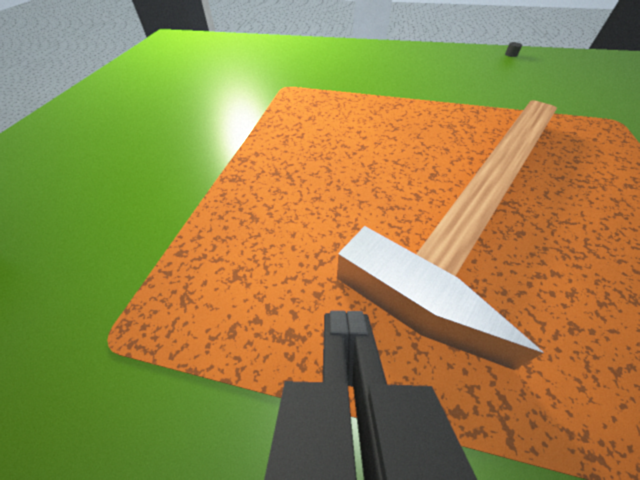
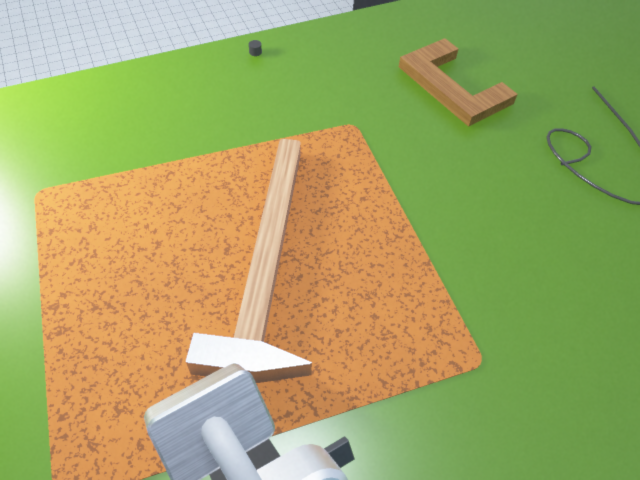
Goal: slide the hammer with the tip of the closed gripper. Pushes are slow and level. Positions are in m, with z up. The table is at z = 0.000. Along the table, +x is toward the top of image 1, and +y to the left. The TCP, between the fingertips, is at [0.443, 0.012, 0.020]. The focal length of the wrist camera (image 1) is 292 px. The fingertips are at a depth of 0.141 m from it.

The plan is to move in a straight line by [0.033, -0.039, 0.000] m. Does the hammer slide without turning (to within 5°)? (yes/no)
yes

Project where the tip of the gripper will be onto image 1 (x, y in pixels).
[412, 276]
